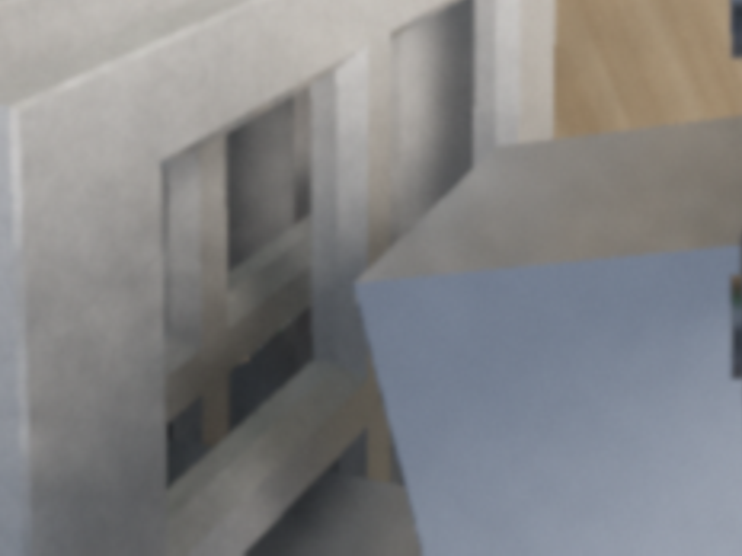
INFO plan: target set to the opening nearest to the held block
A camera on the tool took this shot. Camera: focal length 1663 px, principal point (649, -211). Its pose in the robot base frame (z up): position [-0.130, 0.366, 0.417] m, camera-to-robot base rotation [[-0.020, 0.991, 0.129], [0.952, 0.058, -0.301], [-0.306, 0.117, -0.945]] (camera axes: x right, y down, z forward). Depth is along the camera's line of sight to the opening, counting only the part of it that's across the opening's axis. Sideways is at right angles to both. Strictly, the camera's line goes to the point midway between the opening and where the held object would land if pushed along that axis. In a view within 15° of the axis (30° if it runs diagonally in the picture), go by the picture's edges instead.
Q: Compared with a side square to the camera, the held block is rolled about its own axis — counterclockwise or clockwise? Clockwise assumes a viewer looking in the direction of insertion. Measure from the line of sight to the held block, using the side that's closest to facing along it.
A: counterclockwise
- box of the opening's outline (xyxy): [177, 72, 357, 533]
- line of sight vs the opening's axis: 62°

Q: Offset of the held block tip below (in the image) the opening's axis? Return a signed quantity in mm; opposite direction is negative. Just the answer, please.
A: 3.6

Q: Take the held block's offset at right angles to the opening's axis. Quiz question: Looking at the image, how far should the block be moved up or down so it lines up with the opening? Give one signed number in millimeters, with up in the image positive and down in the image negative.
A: +3.6 mm

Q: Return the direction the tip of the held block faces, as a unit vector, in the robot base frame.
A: [0.24, -0.97, 0.00]
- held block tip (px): (465, 365)
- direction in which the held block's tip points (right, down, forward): [-0.93, 0.18, 0.33]

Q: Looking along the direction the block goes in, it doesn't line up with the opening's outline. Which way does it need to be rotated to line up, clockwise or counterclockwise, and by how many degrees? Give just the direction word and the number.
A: clockwise 3

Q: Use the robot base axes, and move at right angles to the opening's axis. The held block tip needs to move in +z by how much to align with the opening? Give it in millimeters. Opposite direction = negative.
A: -4.5
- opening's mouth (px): (277, 283)
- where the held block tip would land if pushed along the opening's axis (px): (247, 327)

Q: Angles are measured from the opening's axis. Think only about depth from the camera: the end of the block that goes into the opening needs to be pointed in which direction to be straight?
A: Toward the camera

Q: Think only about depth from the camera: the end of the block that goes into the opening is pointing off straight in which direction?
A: Away from the camera

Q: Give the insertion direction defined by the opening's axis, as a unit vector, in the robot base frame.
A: [0.00, -1.00, 0.00]

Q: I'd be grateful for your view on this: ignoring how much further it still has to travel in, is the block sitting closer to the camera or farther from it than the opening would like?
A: closer
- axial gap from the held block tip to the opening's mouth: 18.9 mm
